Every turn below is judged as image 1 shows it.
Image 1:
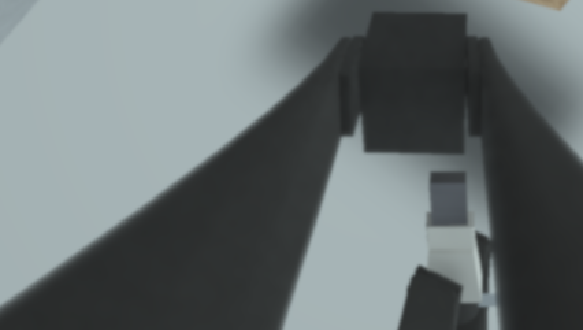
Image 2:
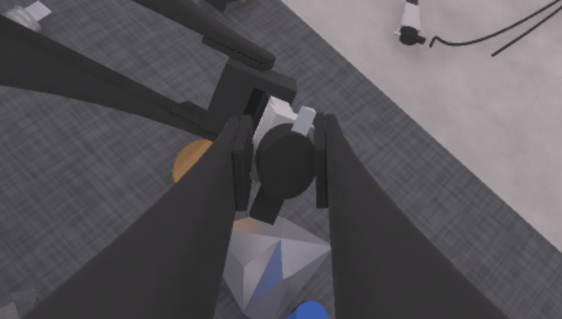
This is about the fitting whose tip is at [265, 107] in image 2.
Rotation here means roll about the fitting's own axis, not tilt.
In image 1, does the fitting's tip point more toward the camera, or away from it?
toward

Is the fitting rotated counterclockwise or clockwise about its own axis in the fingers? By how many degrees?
counterclockwise, 25 degrees

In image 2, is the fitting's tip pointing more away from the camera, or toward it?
away
